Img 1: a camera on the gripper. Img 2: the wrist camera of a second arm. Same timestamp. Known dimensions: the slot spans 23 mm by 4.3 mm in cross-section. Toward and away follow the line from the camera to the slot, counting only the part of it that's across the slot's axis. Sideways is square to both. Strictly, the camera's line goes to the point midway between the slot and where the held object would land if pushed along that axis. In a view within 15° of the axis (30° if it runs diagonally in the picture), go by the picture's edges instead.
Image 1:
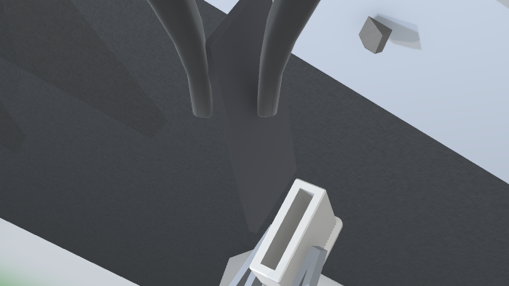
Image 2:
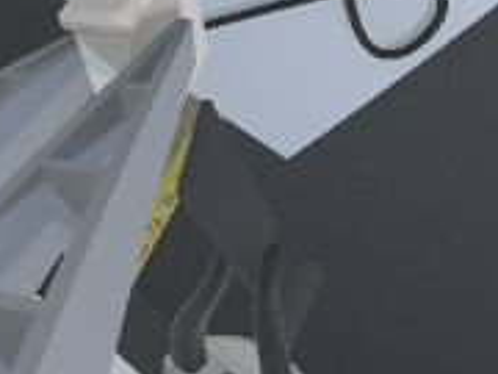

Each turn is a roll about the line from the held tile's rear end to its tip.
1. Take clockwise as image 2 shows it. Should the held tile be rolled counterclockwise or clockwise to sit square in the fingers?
Clockwise
